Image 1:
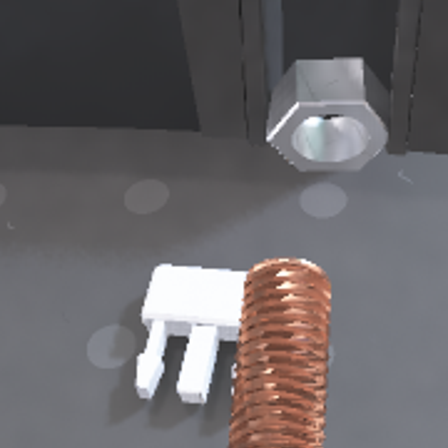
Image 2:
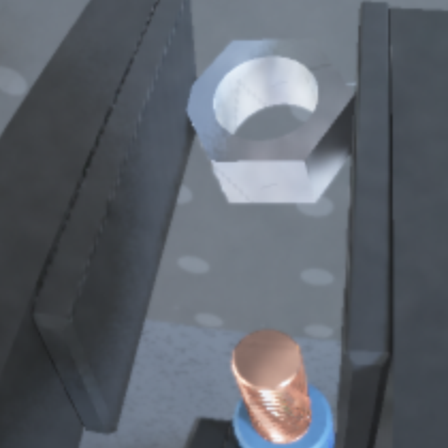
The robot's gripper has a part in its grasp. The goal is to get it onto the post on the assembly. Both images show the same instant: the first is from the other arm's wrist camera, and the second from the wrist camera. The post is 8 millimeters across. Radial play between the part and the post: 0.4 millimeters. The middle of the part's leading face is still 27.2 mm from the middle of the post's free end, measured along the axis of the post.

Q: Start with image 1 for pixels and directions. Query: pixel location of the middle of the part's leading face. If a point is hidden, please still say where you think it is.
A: (330, 139)
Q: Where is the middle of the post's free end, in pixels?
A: (287, 281)
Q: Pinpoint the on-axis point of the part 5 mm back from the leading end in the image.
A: (329, 106)
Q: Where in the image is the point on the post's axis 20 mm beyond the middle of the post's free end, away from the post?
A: (300, 126)
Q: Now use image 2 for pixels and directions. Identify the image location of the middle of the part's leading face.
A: (279, 142)
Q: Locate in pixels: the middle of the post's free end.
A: (266, 358)
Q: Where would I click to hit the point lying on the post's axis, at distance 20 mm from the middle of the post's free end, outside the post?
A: (243, 266)
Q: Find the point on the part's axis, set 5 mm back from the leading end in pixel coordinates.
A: (269, 109)
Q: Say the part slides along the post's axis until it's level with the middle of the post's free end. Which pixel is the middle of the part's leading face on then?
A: (299, 292)
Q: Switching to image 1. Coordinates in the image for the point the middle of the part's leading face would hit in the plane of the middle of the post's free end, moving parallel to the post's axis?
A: (320, 336)
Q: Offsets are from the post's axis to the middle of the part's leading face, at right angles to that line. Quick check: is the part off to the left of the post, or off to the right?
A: It's off to the right.
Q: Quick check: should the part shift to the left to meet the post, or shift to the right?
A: It should shift to the left.
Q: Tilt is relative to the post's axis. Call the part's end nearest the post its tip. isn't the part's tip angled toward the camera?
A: no
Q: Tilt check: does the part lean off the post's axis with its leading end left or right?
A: right
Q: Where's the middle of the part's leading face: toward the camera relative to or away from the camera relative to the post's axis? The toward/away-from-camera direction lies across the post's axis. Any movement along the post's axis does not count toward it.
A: away
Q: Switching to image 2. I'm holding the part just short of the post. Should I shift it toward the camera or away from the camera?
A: I should shift it toward the camera.
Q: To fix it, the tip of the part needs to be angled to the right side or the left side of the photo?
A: It needs to be angled to the left side.
